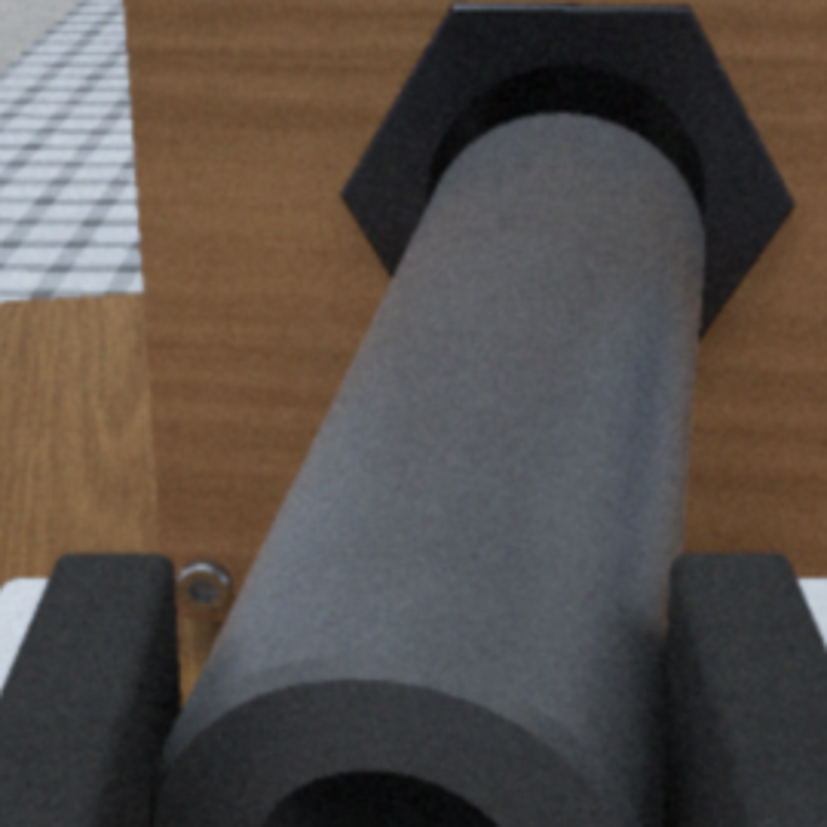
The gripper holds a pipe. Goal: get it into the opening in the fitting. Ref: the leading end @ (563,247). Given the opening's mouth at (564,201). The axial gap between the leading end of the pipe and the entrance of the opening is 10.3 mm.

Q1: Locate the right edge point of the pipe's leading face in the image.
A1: (704,256)
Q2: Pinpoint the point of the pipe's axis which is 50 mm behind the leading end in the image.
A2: (496,491)
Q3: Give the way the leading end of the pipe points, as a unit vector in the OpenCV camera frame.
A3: [0.18, -0.40, 0.90]
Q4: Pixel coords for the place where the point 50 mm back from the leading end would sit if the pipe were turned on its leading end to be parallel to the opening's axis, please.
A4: (555,469)
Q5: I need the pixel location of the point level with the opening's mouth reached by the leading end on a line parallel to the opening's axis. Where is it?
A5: (564,214)
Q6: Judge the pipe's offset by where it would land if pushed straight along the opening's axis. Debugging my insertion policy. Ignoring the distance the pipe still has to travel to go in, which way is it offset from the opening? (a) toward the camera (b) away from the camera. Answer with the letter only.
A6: b
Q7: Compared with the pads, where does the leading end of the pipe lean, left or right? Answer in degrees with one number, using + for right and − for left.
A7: 10
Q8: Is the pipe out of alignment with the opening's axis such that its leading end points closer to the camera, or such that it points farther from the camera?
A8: Closer
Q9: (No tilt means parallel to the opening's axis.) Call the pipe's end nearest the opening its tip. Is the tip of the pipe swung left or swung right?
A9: It's swung right.
